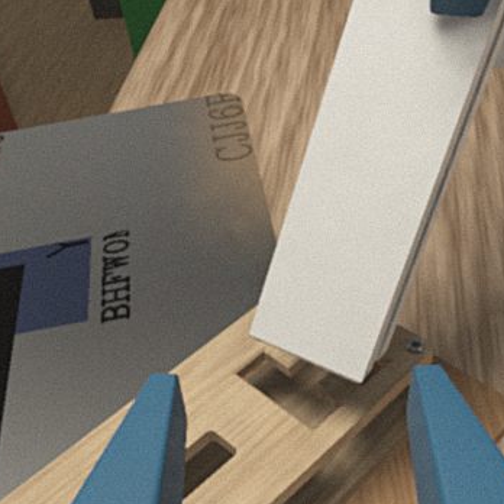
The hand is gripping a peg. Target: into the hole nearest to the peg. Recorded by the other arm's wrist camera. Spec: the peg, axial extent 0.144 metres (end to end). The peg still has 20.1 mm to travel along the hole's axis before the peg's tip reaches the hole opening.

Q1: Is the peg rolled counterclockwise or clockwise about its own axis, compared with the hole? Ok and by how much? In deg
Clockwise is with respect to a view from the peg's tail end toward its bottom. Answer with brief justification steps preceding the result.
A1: Across its bottom, its midline runs from (272, 324) to (370, 366)
Matched to the hole, that would run from (282, 321) to (361, 370)
So it's rolled about 22° counterclockwise
Answer: counterclockwise, 22°

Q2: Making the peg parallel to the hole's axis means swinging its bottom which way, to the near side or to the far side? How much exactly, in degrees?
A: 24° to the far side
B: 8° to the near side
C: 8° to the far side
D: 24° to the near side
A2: A

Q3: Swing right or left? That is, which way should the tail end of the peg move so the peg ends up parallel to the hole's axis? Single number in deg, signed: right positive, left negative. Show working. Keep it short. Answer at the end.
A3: Bottom at (320, 345)
50 mm back along its center line: (369, 204)
If it were straight, that would be at (306, 228)
The difference has a component of 68.3 px right
At about 3.29 px/mm, that's 68.3 / 3.29 = 20.8 mm
Its tail end leans asin(20.8 / 50) = 25° that way, so its bottom points left
Answer: -25

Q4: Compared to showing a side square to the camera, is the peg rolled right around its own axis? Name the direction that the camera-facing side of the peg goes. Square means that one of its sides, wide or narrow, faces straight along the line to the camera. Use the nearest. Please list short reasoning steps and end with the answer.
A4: Across its bottom, its midline runs from (272, 324) to (370, 366)
Square to the camera, that would run from (269, 327) to (371, 363)
So it's rolled about 11° left
Answer: no

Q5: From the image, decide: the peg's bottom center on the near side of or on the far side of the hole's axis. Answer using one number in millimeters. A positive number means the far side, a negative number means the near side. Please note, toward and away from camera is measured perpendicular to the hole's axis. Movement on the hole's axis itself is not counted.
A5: -9.3

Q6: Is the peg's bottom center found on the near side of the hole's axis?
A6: yes
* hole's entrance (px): (311, 366)
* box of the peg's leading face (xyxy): [257, 313, 379, 382]
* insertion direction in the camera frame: [0.11, 0.73, 0.68]
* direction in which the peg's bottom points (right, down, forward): [-0.29, 0.91, 0.30]
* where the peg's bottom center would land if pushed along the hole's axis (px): (325, 384)
